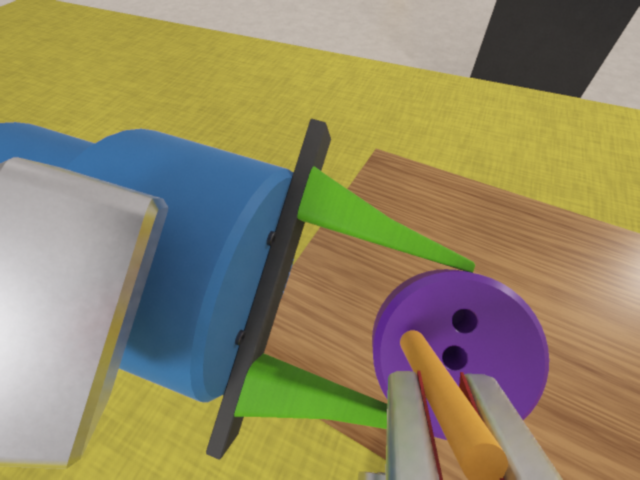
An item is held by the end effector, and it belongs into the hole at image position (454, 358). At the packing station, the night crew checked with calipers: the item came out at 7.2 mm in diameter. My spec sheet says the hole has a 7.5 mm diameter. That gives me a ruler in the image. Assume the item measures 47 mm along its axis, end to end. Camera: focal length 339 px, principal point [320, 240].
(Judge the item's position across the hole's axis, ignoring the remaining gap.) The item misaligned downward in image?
No
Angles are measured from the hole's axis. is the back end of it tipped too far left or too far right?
right
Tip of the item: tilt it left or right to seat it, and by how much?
Right by 5.8°
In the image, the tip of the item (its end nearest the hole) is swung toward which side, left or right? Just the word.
left
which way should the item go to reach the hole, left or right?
right
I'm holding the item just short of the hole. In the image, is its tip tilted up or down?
Up
